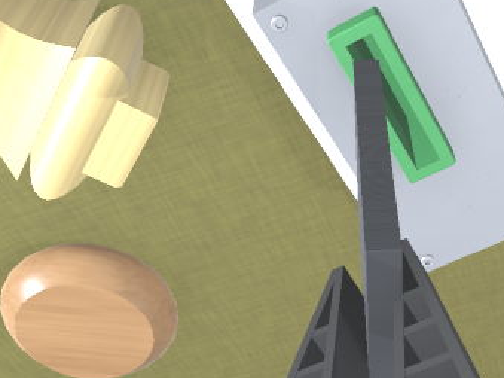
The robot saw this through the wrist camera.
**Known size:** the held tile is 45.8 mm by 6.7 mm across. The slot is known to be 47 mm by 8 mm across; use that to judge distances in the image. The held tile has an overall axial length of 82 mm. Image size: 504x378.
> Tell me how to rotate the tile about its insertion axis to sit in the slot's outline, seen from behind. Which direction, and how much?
Counterclockwise, 26 degrees

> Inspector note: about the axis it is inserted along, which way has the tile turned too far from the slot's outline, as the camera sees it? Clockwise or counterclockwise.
clockwise

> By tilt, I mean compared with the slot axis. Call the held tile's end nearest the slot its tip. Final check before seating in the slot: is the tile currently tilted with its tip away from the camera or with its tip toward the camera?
It is tilted with its tip 2° away from the camera.

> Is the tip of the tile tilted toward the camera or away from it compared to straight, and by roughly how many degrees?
Away from the camera, 2°

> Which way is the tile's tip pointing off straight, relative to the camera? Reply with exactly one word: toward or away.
away

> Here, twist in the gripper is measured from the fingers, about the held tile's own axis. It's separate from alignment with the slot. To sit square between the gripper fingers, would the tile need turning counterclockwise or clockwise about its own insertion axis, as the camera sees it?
Counterclockwise

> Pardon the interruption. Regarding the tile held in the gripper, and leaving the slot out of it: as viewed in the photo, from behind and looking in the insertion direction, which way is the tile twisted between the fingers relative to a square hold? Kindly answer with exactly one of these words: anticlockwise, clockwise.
clockwise

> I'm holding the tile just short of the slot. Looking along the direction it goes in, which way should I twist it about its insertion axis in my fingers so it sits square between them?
Counterclockwise

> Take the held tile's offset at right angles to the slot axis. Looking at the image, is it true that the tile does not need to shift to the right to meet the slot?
No

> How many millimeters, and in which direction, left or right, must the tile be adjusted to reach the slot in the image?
9.1 mm, right

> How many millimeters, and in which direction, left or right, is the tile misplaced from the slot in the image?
9.1 mm, left
